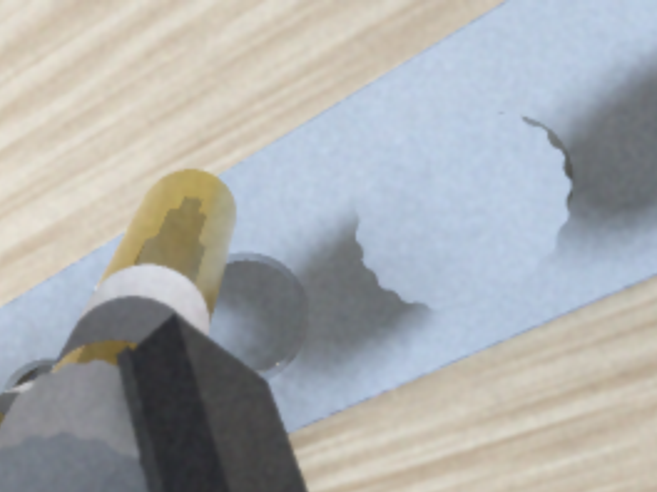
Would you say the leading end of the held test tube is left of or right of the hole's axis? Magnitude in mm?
8.2 mm left
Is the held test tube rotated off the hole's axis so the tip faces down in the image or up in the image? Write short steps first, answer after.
Tip at (187, 217)
50 mm back along its center line: (135, 350)
If it were straight, that would be at (54, 239)
The difference has a component of 108.6 px down in the image
At about 10.21 px/mm, that's 108.6 / 10.21 = 10.6 mm
Its tail end leans asin(10.6 / 50) = 12° that way, so its tip points up in the image
Final answer: up
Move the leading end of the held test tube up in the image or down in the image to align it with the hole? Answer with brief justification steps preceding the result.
Tip at (187, 217), hole at (239, 321)
Gap along the axis ≈ 2.9 mm
Pushed straight in, it lands at (192, 216)
Its miss has a component of 102.5 px up in the image
Scale that way ≈ 7.44 px/mm
Offset = 102.5 / 7.44 = 13.8 mm
Final answer: down
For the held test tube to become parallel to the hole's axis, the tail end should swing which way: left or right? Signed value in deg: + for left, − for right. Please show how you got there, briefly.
Tip at (187, 217)
50 mm back along its center line: (135, 350)
If it were straight, that would be at (54, 239)
The difference has a component of 83.3 px right
At about 9.49 px/mm, that's 83.3 / 9.49 = 8.8 mm
Its tail end leans asin(8.8 / 50) = 10° that way, so its tip points left
Final answer: 10
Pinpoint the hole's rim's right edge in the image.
(299, 325)
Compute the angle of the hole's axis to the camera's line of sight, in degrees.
14
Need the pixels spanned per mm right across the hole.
7.2
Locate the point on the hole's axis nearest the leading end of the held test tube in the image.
(234, 323)
